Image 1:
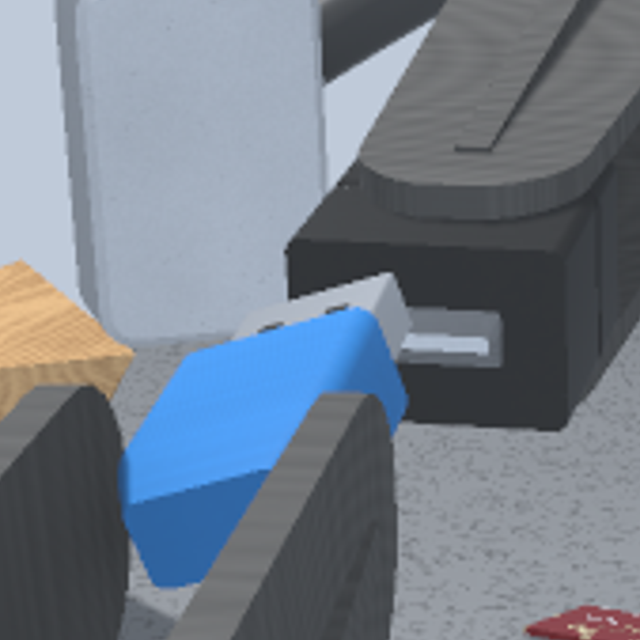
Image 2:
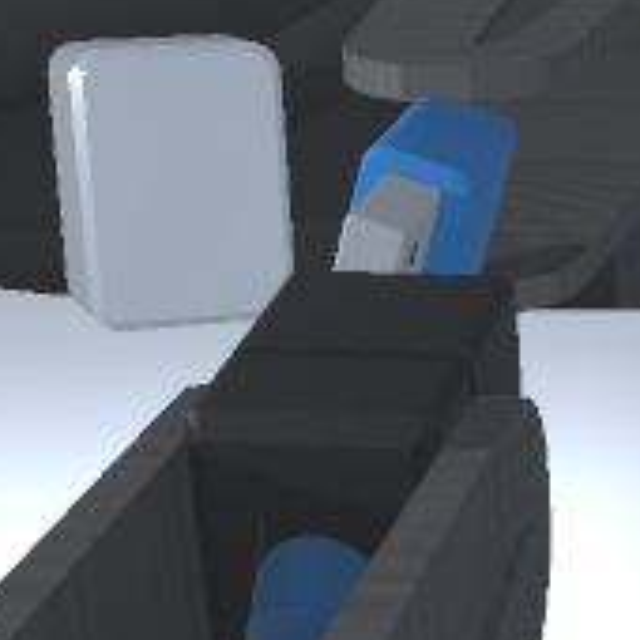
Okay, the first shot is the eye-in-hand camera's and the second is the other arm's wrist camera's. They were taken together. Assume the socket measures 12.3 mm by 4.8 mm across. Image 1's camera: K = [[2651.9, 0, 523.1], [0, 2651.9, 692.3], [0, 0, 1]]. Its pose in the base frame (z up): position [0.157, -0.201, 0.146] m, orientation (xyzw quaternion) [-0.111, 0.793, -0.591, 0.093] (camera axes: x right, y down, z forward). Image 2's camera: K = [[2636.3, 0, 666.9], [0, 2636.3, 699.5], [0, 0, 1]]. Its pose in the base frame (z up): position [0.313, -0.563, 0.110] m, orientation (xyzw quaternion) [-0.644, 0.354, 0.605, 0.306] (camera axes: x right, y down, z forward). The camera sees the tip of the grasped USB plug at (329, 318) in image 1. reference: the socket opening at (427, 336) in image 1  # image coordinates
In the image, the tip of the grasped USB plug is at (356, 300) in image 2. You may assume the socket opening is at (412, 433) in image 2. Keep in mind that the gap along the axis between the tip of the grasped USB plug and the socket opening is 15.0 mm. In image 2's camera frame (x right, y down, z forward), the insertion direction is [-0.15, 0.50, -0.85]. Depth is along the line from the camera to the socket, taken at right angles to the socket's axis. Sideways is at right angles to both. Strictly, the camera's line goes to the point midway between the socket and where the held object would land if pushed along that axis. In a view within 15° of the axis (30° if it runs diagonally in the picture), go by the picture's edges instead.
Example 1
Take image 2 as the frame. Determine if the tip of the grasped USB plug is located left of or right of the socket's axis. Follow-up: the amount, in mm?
8.1 mm left
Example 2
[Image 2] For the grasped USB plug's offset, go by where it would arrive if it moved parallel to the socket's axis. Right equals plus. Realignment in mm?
8.1 mm
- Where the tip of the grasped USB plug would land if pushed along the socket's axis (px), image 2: (302, 382)
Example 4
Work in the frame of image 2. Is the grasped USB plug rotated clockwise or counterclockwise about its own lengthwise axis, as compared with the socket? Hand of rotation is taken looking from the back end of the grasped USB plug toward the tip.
Counterclockwise
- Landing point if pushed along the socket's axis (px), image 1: (381, 247)
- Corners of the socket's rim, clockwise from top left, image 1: (352, 304), (500, 312), (502, 367), (356, 359)
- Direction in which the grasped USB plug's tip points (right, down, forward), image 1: [0.14, -0.50, 0.86]
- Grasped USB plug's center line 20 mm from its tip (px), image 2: (420, 224)
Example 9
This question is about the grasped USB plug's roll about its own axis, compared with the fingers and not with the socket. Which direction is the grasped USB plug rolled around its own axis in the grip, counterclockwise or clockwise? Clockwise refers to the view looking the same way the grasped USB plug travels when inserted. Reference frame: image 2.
Counterclockwise
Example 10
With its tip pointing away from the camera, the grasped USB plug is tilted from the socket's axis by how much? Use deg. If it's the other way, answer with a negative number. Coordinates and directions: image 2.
-3.4
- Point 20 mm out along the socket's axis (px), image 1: (362, 438)
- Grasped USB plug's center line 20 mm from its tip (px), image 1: (270, 428)
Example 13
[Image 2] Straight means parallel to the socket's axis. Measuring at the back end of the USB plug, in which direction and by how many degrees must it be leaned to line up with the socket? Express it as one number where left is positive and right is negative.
+2.1°
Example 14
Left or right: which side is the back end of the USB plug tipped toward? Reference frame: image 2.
Right
